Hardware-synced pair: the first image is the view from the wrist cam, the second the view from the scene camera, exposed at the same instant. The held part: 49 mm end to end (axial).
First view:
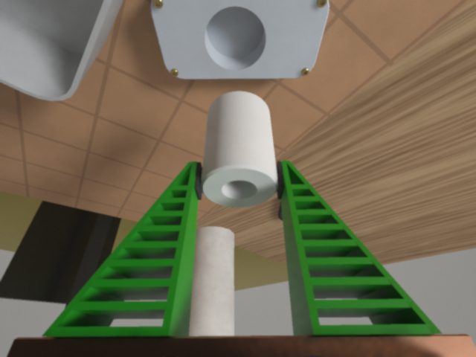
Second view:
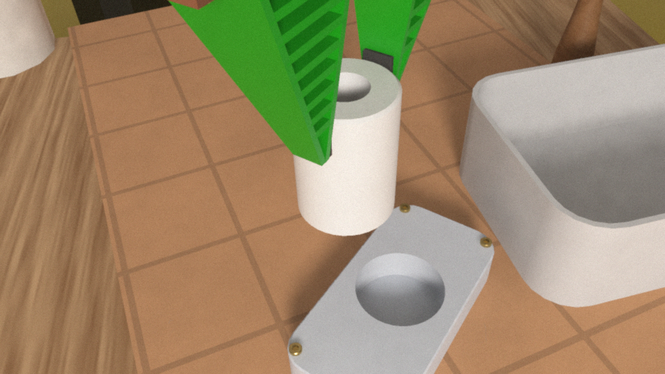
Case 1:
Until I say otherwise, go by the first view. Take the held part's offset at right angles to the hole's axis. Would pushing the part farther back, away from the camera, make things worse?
Yes

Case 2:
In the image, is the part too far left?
No

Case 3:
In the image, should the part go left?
Yes

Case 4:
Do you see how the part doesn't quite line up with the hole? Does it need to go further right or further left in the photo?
It needs to go further left.
